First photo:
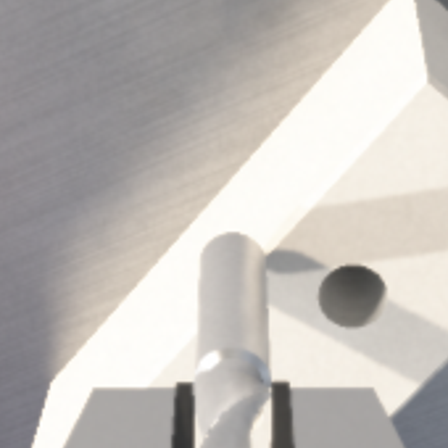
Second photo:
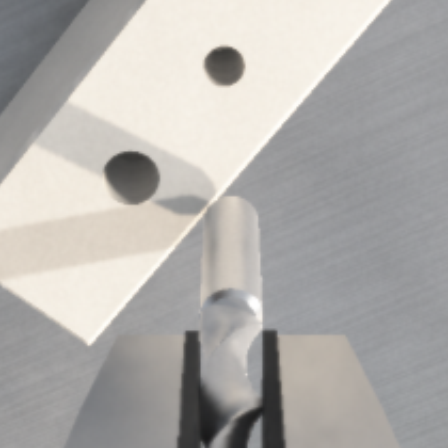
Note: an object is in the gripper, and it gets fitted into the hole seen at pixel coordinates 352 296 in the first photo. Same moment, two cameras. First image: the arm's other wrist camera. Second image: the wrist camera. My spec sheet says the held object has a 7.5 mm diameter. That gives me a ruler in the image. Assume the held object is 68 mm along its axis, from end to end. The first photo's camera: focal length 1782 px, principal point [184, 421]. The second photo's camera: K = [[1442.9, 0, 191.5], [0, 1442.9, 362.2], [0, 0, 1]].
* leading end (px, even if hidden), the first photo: [232, 260]
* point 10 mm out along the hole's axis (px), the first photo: [354, 334]
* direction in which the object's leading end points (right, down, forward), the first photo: [0.02, -0.48, 0.88]
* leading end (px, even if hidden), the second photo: [230, 219]
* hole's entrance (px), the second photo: [130, 178]
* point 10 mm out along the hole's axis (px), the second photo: [129, 206]
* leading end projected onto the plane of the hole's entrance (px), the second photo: [230, 212]
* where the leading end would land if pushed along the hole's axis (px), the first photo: [233, 251]
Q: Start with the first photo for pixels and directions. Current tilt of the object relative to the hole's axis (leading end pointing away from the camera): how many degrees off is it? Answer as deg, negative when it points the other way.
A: 0
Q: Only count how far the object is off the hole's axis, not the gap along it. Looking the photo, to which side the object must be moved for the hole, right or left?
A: Right
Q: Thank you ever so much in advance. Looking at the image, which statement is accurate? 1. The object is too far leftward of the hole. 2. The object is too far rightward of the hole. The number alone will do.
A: 1
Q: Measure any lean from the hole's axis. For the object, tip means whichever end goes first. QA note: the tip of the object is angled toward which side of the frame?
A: Left
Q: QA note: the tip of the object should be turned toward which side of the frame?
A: Right
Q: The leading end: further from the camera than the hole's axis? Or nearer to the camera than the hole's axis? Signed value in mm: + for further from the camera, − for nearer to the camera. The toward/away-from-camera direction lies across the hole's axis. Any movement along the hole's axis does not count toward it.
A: -5.1
